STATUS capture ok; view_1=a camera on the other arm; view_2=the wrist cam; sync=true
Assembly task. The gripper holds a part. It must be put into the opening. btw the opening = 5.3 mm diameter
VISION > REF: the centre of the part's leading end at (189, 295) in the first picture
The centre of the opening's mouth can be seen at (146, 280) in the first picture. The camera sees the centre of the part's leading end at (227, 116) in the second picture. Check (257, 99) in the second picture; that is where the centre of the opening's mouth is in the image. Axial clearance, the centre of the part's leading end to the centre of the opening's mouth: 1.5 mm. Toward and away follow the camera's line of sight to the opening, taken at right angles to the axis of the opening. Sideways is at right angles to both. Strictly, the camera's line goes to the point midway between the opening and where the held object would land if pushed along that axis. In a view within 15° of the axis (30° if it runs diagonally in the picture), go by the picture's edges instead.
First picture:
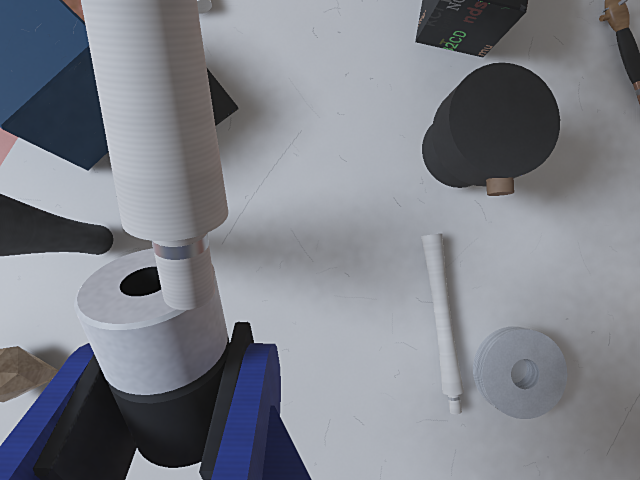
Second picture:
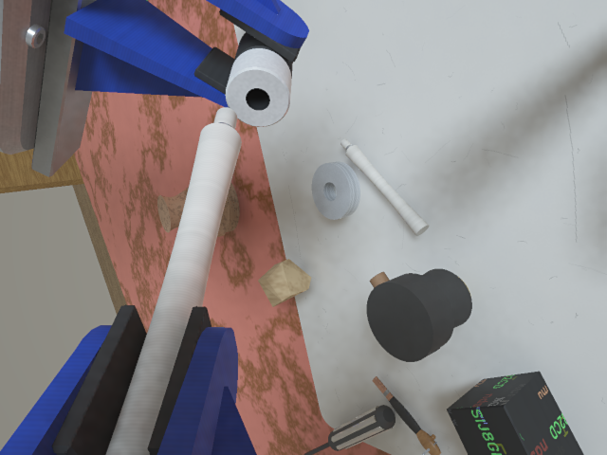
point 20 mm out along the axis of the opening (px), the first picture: (82, 80)
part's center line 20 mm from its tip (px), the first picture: (152, 66)
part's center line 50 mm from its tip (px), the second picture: (175, 324)
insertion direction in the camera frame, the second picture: [0.01, -0.74, 0.68]
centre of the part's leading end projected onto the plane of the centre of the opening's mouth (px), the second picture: (227, 112)
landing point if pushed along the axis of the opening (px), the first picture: (193, 307)

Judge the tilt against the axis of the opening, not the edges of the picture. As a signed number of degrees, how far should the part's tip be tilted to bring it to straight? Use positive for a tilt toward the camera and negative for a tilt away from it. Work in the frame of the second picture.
-4°

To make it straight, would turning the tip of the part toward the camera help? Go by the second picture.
No

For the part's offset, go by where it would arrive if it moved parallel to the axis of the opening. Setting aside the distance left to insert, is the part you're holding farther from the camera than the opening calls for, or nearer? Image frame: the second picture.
Farther

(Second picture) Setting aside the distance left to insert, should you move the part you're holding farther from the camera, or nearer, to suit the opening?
Nearer
